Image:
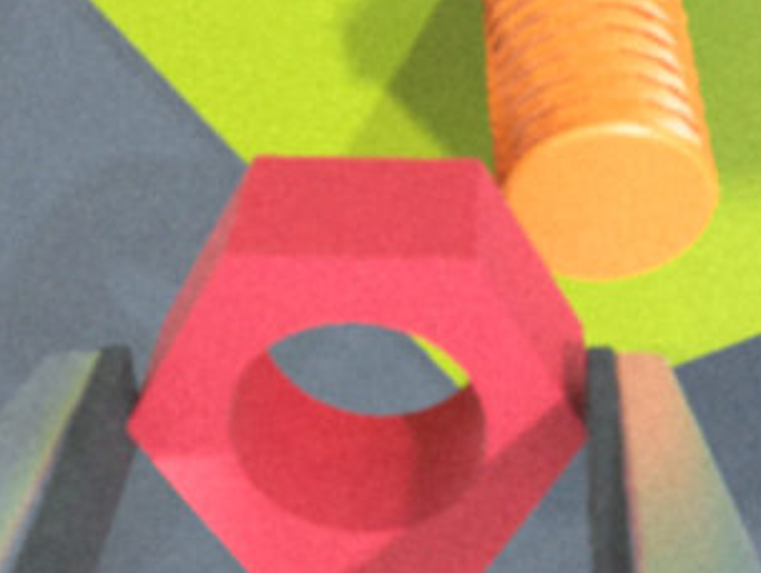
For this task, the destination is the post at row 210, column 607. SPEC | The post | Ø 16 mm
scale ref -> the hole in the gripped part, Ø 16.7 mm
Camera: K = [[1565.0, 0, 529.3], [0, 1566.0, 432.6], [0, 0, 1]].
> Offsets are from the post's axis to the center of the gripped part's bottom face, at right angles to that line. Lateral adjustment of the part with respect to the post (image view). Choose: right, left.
Right
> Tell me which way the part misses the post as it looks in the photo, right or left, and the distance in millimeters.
Left, 17 millimeters
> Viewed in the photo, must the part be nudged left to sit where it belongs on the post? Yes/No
No
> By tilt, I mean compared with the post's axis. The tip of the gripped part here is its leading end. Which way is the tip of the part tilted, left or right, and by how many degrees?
Right, 3 degrees
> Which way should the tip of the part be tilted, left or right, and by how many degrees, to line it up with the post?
Left, 3 degrees
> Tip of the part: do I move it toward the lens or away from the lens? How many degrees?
Toward the lens, 17°
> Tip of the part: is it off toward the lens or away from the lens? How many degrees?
Away from the lens, 17°
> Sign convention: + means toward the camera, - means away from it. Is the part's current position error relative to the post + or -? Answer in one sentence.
The error is -.
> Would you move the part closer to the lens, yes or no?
Yes
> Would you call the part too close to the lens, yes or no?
No
